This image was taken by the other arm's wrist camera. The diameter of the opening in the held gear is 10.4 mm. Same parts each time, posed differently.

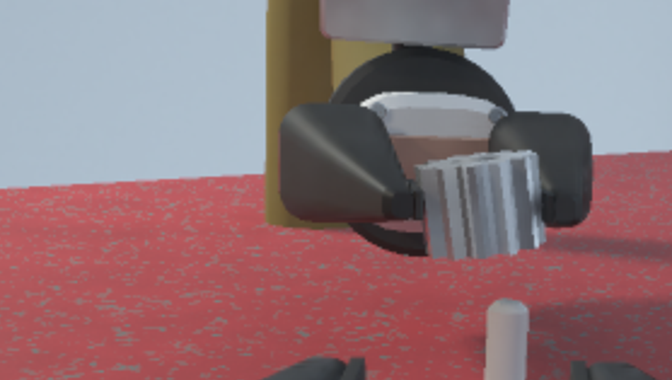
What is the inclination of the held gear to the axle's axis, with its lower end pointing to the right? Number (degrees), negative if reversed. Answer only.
9
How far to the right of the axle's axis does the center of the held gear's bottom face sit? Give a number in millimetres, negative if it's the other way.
-5.3
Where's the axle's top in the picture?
[508, 301]
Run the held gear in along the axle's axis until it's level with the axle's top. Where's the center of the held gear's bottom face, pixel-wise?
[483, 311]

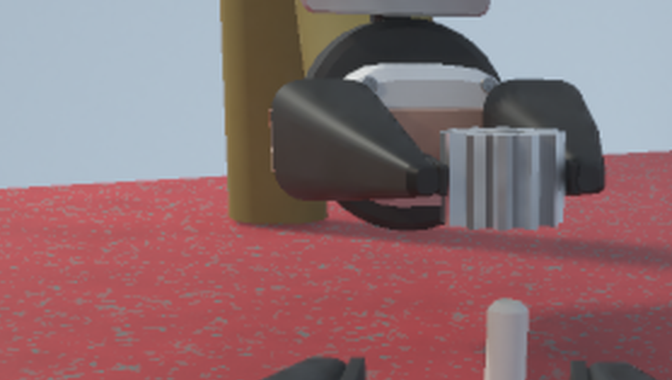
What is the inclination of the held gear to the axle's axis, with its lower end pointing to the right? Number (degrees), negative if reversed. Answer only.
2
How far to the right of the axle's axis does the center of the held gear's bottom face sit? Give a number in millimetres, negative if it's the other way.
-2.1
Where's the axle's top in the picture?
[508, 301]
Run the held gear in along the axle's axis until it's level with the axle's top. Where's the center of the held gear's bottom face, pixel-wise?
[498, 313]

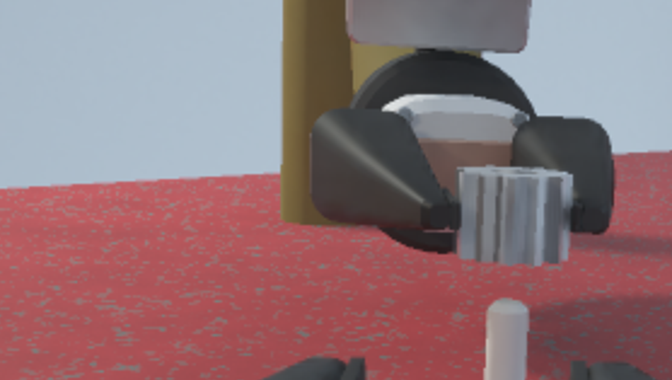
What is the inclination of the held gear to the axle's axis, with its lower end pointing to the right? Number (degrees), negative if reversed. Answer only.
0
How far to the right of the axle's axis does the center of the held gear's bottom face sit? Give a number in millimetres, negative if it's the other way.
0.0
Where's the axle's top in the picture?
[508, 301]
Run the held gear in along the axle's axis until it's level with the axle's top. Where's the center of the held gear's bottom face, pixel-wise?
[508, 301]

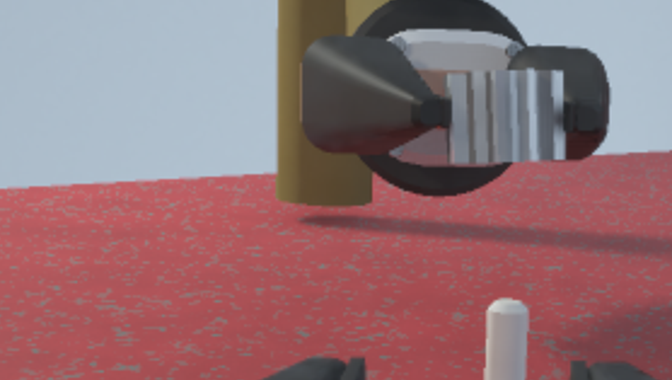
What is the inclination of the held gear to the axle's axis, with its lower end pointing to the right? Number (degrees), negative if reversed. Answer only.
5
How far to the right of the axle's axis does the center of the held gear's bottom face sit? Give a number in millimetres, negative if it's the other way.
-1.9
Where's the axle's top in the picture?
[508, 301]
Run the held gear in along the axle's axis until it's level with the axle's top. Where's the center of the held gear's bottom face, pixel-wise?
[500, 301]

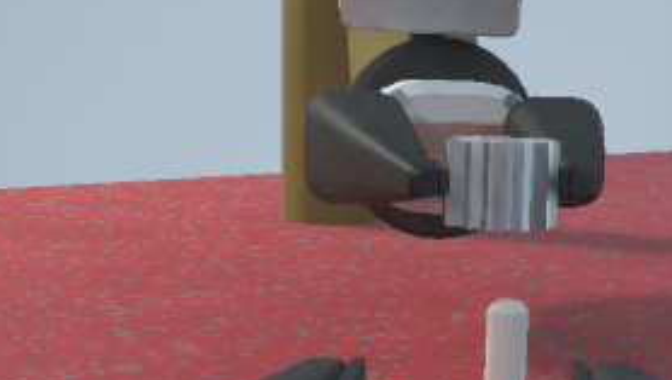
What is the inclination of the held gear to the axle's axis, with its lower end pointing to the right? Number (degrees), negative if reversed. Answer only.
1
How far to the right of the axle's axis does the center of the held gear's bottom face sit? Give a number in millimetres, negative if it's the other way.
-2.8
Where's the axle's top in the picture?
[508, 301]
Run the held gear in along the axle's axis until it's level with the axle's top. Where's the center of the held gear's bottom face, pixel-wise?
[496, 298]

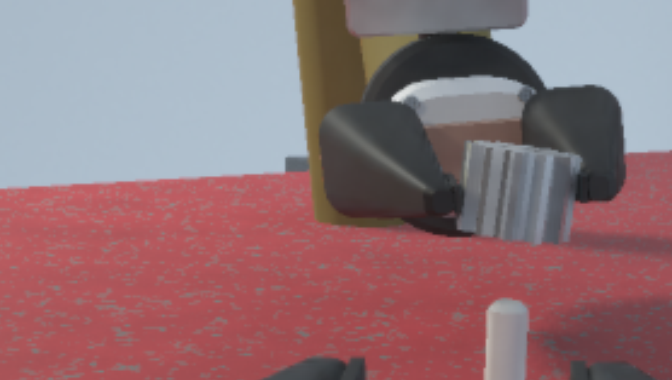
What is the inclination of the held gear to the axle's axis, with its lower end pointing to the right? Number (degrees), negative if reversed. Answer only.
-5
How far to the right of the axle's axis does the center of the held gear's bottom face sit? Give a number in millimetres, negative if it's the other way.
0.0
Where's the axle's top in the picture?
[508, 301]
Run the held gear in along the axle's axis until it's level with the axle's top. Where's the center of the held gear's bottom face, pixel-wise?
[508, 301]

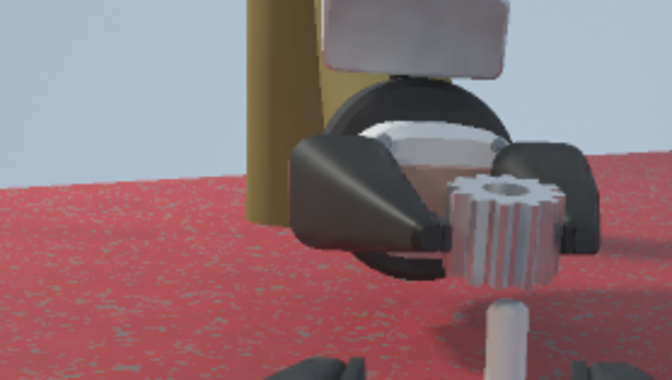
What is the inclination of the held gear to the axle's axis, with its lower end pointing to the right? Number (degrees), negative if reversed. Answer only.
-2
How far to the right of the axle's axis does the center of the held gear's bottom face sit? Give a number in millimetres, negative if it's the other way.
-2.2
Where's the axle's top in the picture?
[508, 301]
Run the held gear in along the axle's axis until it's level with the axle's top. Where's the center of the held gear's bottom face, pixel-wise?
[498, 303]

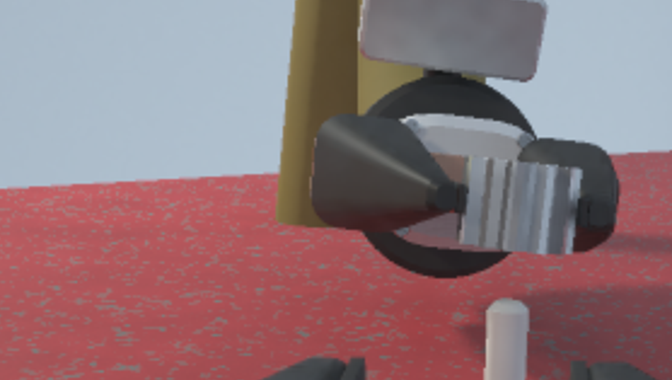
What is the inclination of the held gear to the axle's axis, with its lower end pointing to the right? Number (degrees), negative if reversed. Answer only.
-4
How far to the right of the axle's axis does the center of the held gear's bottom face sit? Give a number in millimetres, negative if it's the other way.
0.6
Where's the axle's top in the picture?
[508, 301]
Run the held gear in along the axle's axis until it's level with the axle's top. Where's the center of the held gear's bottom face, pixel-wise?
[510, 303]
